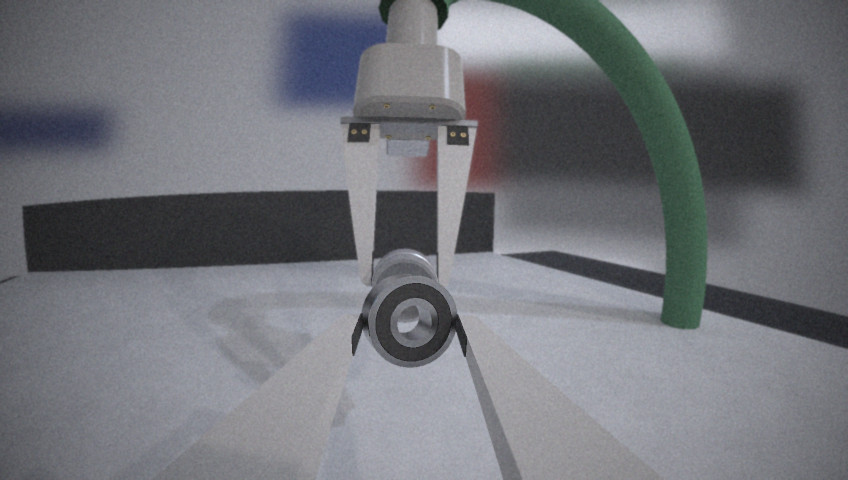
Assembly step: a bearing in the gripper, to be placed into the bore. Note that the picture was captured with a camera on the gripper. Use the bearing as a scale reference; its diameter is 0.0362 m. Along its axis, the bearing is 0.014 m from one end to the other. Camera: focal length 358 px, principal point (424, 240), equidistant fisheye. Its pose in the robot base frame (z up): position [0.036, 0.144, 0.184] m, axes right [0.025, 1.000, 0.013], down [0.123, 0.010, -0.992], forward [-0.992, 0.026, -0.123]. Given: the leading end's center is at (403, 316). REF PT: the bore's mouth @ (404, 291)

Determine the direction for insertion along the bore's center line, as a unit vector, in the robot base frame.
[-1.00, -0.03, 0.01]

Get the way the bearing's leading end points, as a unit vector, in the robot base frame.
[-0.93, -0.32, -0.15]

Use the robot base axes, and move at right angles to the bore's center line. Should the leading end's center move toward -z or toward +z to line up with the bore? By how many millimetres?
9.4 mm -z

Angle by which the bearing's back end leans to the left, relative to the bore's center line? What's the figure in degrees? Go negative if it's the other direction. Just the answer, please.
-17

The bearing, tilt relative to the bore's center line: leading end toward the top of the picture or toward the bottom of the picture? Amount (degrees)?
9° down

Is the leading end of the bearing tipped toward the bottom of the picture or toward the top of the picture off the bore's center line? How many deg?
9° down

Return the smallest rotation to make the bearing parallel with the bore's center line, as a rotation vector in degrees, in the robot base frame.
[0, 9, -17]

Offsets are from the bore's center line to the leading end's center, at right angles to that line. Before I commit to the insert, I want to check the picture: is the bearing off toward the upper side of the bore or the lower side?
It's off toward the upper side in the picture.

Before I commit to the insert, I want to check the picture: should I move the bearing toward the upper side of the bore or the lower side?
Move it toward the lower side in the picture.

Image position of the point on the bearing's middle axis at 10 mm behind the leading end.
(411, 321)

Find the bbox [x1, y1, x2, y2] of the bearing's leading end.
[361, 273, 443, 358]

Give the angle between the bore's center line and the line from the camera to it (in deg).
16

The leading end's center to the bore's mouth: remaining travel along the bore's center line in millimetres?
70.3 mm

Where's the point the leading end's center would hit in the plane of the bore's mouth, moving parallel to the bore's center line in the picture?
(404, 276)
